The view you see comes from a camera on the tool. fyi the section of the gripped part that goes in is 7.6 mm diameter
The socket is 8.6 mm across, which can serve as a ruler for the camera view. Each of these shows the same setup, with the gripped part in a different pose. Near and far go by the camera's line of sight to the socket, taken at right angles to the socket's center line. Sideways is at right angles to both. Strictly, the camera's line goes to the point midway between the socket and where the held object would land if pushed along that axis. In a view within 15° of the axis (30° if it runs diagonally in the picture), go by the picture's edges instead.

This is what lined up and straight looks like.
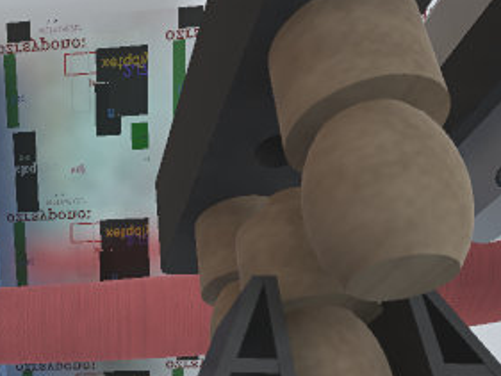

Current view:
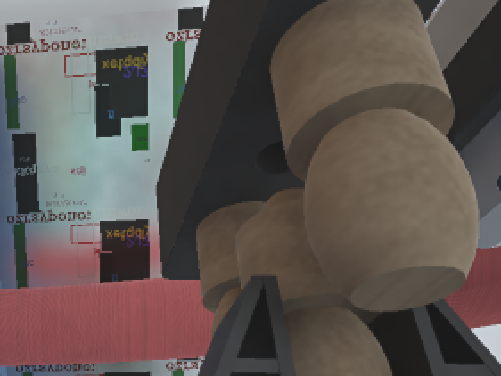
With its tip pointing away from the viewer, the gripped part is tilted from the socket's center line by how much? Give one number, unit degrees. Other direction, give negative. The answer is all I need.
0
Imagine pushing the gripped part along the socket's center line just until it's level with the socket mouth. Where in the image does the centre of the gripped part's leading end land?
(281, 157)

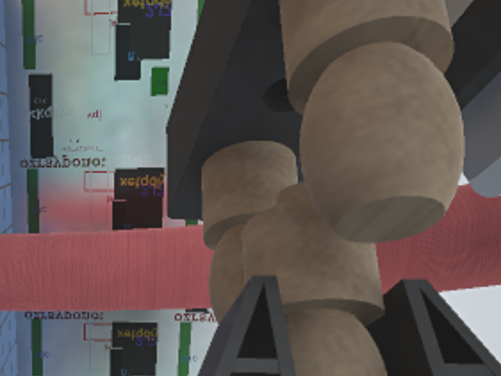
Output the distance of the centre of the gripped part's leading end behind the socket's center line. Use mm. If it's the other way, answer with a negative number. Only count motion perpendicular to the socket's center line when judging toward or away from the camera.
+0.4
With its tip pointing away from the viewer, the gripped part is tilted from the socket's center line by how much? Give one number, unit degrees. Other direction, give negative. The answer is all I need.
0
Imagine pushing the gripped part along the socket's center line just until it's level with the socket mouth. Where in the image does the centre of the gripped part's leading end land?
(290, 96)

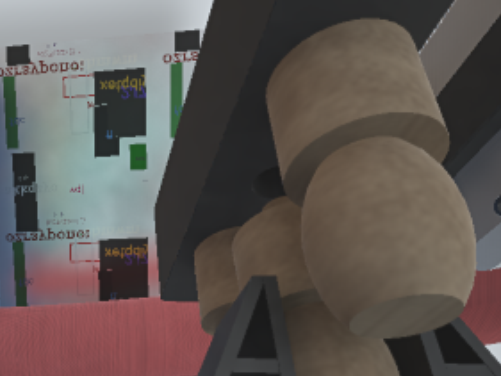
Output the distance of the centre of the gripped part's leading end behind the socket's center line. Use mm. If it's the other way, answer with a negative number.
+0.2
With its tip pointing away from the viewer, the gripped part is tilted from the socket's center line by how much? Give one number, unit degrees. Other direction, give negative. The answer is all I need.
+4
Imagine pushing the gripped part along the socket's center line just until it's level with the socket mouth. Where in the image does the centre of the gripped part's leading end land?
(278, 183)

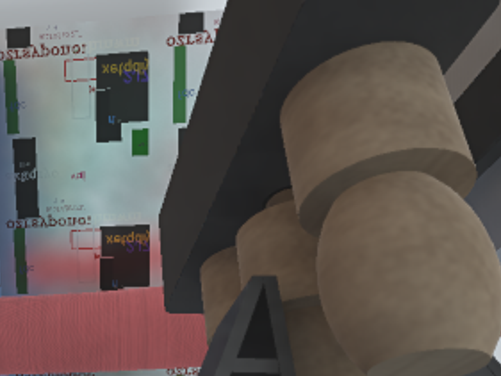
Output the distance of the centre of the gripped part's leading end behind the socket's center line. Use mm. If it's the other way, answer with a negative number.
-0.2
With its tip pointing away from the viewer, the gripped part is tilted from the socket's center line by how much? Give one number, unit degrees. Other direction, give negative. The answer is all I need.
0
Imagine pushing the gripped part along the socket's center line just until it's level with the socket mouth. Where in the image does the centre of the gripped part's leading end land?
(291, 200)

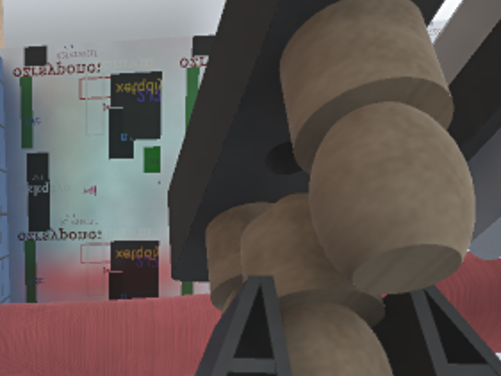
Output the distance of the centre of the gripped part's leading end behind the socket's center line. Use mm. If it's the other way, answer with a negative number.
-1.6
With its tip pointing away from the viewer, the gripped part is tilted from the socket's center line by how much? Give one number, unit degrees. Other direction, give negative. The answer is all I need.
+3
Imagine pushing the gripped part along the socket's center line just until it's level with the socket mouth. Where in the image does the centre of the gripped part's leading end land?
(286, 152)

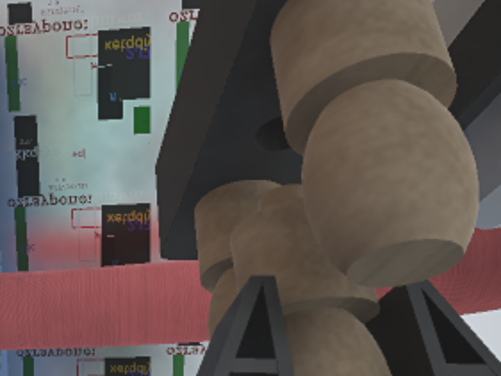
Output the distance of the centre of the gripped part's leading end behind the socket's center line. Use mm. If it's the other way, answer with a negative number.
+1.0
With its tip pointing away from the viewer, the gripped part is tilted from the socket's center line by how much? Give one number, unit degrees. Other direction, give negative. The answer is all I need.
-3
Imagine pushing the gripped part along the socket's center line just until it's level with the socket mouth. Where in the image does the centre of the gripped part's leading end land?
(274, 139)

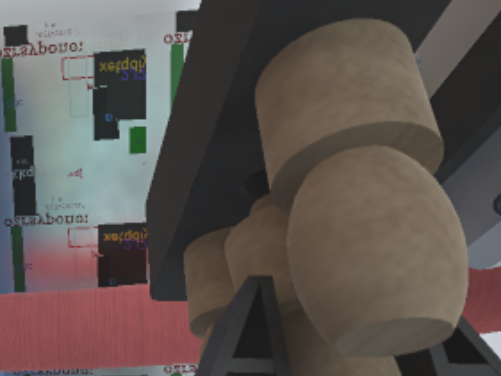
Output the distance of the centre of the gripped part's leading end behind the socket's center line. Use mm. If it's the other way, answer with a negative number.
+1.7
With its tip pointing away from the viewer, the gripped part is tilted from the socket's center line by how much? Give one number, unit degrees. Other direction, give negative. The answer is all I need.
+1
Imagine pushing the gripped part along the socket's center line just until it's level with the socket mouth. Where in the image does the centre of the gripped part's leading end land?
(271, 190)
